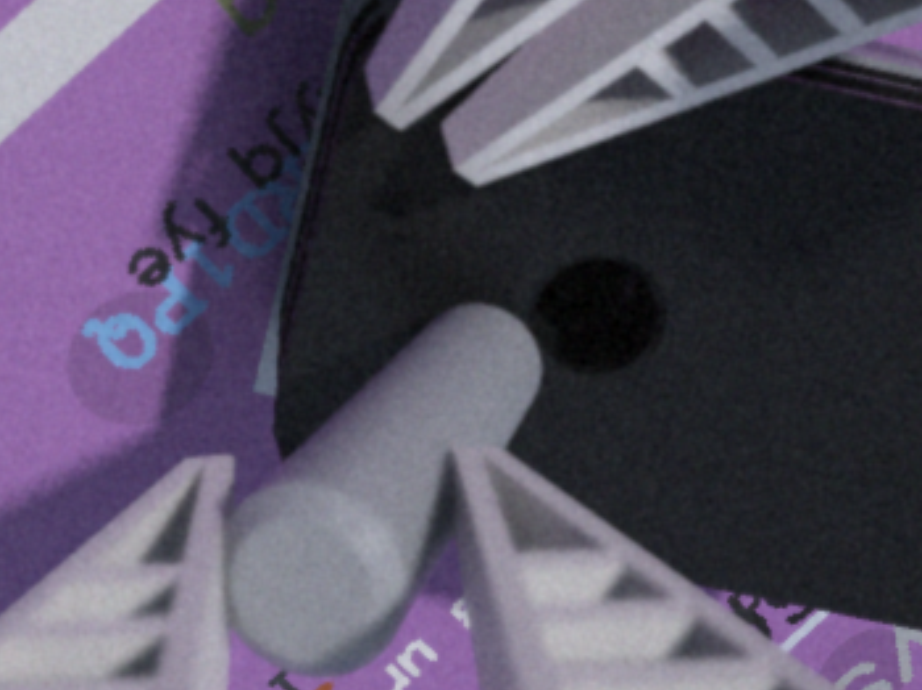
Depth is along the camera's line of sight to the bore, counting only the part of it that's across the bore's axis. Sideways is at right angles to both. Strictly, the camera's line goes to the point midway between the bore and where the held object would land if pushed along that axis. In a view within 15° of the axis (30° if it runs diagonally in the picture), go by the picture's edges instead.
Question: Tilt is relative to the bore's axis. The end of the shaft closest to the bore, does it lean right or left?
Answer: It leans right.

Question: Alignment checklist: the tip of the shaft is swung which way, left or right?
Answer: right

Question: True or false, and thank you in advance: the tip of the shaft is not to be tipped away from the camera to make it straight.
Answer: True

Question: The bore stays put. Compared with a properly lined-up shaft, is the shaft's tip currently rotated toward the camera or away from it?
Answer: The tip is rotated 15° away from the camera.

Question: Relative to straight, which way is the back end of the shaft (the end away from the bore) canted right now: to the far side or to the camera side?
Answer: Camera side

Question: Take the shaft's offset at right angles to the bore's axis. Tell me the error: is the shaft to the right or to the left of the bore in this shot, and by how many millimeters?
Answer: To the left, 15 millimeters

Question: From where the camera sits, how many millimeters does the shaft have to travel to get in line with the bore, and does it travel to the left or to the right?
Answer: 15 mm, to the right
